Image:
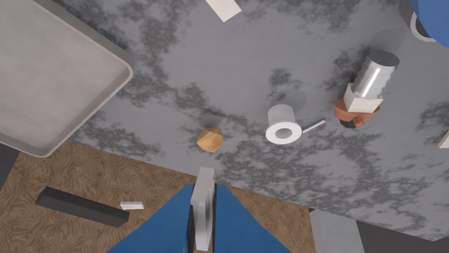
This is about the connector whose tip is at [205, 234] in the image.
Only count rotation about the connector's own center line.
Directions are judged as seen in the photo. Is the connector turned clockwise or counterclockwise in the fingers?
clockwise
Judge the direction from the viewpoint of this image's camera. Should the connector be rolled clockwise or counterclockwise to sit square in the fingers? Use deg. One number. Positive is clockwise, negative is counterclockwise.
-8.2
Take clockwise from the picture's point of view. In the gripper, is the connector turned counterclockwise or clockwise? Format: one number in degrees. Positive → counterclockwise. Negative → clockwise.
-8.2
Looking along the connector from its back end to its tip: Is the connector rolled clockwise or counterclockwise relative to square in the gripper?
clockwise
